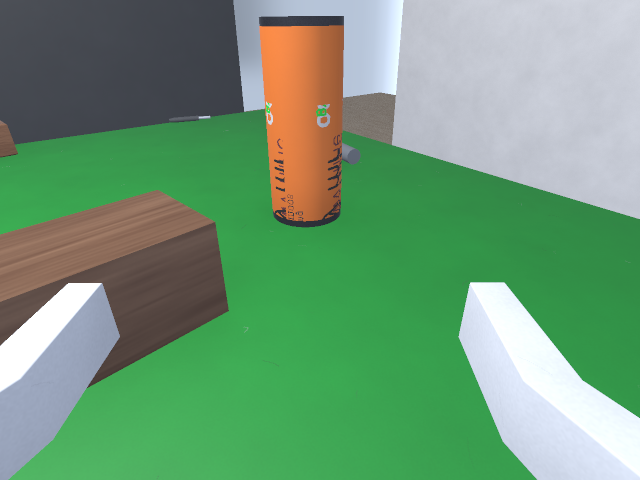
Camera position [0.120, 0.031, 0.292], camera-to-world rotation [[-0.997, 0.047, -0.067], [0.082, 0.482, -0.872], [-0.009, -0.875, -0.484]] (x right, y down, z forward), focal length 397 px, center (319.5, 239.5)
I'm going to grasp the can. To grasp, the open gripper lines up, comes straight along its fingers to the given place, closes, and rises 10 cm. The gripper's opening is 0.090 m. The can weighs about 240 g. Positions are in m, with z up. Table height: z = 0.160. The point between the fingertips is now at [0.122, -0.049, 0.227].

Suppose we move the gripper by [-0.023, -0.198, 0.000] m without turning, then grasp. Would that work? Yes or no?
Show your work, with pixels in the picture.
Open fingertips: [253, 127] and [382, 127]
Their height above the table: 0.067 m
Way in: clear.
The fingers overlap it by 0.022 m from their tips.
Width at the pads: 0.051 m
Once gripped, the pads press on it about 15° from head-on.
Weight: about 240 g
Center of mass: [304, 125]
The pads can hold that.
Answer: Yes

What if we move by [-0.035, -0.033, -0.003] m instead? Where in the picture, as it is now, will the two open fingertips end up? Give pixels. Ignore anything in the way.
[258, 251] and [525, 250]

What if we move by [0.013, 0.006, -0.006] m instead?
[56, 348] and [418, 349]

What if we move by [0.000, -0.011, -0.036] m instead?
[153, 378] and [431, 378]

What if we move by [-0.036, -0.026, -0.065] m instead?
[272, 392] and [499, 393]
